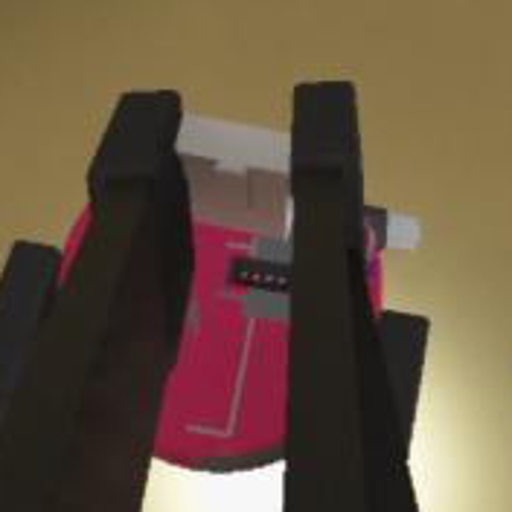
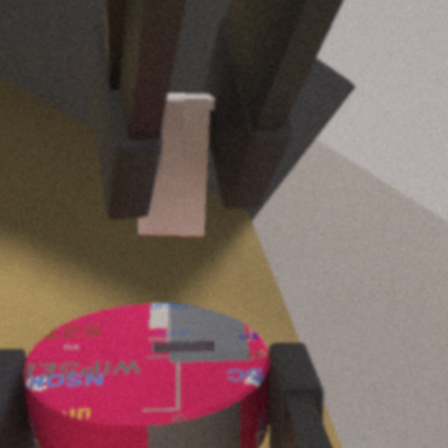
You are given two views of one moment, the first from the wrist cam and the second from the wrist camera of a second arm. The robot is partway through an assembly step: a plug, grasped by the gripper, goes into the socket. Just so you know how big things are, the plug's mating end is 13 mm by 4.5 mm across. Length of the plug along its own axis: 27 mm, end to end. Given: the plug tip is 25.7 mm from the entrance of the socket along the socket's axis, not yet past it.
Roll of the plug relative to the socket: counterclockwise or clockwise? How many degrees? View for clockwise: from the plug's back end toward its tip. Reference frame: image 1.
clockwise, 2°
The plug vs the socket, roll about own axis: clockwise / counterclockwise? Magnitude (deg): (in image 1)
clockwise, 2°
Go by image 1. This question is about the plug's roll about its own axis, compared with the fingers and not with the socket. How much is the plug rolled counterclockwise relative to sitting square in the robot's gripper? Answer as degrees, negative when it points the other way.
-14
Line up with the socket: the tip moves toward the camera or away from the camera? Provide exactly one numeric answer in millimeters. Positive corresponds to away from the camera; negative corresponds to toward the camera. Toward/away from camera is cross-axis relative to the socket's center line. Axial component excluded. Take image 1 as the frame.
-1.1
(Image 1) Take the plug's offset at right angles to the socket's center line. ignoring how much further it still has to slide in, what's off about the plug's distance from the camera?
it's too far
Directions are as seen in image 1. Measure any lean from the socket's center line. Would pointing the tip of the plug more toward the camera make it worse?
No
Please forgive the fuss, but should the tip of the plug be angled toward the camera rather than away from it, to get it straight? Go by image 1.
Yes
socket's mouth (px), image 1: [268, 275]
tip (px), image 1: [244, 216]
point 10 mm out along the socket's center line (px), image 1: [263, 255]
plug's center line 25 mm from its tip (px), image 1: [238, 149]
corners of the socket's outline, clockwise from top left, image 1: [230, 254], [313, 267], [307, 297], [224, 283]
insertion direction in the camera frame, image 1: [0.04, 0.51, 0.86]
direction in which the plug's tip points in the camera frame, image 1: [-0.02, 0.50, 0.87]
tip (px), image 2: [171, 232]
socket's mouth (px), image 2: [183, 346]
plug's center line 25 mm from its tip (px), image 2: [174, 105]
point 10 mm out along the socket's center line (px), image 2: [182, 304]
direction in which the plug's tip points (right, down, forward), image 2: [-0.04, 0.92, 0.39]
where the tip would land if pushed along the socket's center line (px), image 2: [175, 346]
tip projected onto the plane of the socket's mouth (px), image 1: [258, 271]
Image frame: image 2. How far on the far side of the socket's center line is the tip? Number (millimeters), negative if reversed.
0.4
